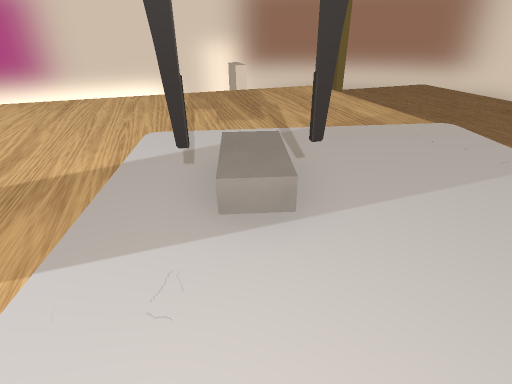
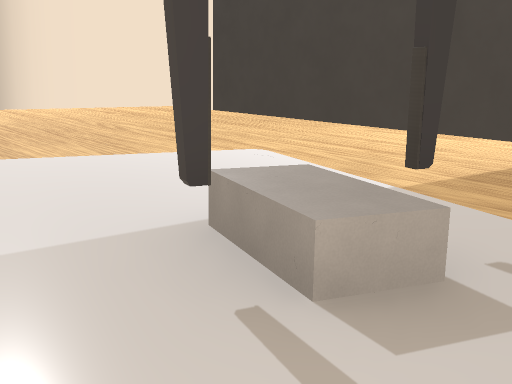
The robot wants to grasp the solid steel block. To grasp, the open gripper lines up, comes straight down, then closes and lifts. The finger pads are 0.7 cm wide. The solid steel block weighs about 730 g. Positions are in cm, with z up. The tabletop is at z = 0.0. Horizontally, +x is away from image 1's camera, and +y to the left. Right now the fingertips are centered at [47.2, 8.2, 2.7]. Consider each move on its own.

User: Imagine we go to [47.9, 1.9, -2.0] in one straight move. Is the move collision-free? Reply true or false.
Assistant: false

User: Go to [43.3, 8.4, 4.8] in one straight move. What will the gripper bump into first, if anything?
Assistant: Nothing

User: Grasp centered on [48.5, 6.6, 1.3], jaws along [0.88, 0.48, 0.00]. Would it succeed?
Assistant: No.

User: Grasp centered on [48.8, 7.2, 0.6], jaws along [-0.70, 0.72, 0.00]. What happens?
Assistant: A finger hits the solid steel block on the way in.

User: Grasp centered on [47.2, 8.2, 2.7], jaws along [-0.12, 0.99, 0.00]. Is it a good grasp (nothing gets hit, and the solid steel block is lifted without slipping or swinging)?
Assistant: No.

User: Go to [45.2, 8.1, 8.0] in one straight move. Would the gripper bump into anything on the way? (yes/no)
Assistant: no

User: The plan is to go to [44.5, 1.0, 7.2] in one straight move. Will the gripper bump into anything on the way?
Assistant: No.

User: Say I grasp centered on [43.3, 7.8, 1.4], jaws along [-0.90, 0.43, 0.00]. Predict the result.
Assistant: A finger hits the solid steel block on the way in.

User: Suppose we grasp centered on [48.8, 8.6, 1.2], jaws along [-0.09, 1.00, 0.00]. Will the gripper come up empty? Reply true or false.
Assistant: false

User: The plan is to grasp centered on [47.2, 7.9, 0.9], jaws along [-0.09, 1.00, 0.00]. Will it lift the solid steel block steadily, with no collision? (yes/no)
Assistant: yes

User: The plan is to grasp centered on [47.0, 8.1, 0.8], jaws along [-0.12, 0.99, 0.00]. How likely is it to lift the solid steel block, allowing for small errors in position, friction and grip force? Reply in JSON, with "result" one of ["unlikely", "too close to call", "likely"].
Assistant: {"result": "likely"}

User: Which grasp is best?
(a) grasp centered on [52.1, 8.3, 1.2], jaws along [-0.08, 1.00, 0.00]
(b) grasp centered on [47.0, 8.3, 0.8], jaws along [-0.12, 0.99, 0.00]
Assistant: (b)

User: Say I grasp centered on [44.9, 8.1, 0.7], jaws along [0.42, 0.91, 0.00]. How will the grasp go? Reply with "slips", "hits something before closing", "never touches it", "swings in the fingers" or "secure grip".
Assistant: swings in the fingers
